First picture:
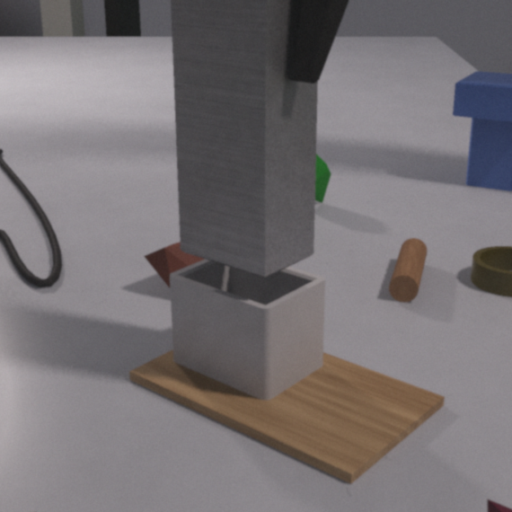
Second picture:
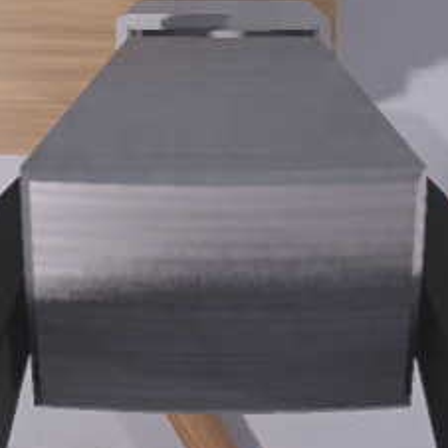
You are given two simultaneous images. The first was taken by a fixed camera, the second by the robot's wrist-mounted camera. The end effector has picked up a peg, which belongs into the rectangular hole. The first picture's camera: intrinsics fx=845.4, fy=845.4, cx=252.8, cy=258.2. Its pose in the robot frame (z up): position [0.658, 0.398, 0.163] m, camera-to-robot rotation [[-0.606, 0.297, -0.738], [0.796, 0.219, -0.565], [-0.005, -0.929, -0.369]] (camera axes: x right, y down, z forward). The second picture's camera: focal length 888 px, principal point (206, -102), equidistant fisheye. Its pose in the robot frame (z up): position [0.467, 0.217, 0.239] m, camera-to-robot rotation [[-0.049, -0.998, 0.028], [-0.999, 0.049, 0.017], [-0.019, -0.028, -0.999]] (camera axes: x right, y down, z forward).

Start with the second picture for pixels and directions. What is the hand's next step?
It's lined up and straight, so guide it straight in.
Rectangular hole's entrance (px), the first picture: (246, 276)
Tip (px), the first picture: (246, 254)
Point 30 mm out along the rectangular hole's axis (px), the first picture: (246, 200)
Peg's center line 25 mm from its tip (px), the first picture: (246, 189)
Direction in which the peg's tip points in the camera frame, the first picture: [0.00, 0.93, 0.37]
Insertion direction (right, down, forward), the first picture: [0.01, 0.93, 0.37]
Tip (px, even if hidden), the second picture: (223, 100)
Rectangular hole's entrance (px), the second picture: (223, 93)
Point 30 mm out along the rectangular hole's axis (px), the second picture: (223, 122)
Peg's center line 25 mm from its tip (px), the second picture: (223, 126)
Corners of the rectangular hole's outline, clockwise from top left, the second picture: (131, 30), (314, 30), (312, 152), (133, 152)
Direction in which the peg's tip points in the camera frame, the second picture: [0.02, 0.03, 1.00]
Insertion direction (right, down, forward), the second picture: [0.02, 0.03, 1.00]
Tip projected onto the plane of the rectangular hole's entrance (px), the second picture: (223, 92)
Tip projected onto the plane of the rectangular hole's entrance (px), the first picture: (246, 276)
